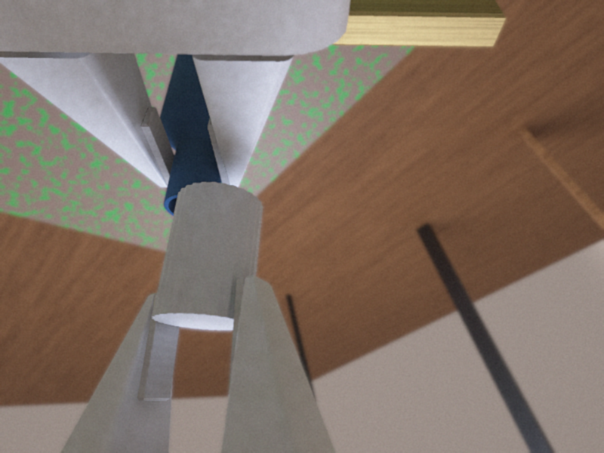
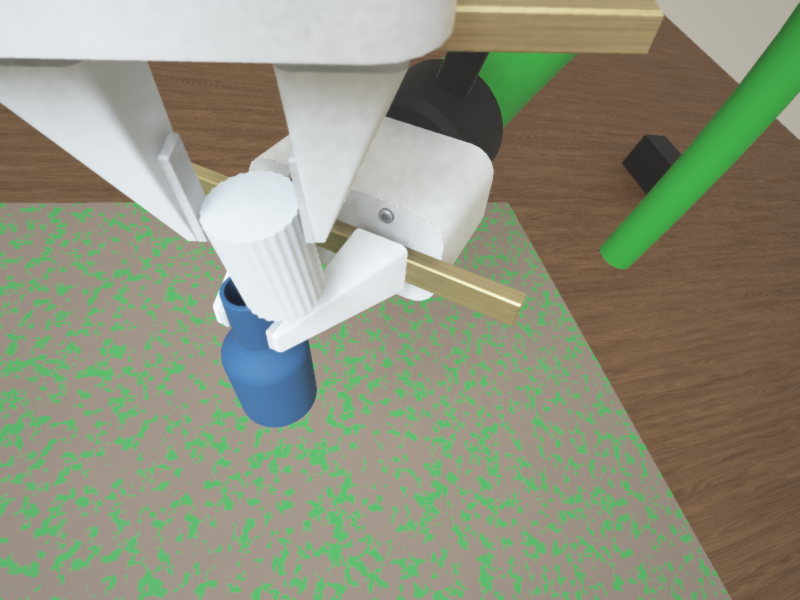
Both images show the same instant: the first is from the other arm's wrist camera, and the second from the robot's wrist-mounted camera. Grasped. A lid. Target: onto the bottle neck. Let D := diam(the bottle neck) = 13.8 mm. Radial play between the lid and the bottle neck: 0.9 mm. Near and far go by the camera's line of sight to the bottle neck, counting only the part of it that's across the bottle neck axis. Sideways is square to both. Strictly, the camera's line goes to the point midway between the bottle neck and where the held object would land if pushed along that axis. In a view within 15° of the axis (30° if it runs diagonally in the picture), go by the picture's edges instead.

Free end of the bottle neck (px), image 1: (190, 209)
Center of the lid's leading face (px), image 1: (221, 203)
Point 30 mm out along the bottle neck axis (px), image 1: (169, 322)
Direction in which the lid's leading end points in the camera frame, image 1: [0.05, -0.91, 0.41]
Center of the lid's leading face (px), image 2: (284, 286)
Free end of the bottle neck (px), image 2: (246, 288)
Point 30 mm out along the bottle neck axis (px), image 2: (217, 197)
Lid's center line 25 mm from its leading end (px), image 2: (256, 219)
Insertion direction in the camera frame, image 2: [-0.05, 0.62, 0.79]
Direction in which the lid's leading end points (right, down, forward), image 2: [0.04, 0.55, 0.83]
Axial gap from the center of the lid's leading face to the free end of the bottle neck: 1 mm
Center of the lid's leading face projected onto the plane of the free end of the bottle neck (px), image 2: (285, 290)
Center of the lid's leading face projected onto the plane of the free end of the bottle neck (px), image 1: (221, 199)
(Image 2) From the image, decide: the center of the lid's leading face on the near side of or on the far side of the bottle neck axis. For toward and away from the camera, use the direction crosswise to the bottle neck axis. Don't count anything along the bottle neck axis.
Near side
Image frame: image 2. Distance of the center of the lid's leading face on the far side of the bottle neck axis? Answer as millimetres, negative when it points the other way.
-4
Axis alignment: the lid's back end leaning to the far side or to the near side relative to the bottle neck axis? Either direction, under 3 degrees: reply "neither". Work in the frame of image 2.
neither
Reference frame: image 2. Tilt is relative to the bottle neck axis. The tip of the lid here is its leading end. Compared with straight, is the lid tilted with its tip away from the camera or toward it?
It's tilted with its tip away from the camera.
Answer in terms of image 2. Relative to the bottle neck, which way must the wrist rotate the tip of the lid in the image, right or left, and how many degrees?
Left, 6.6 degrees
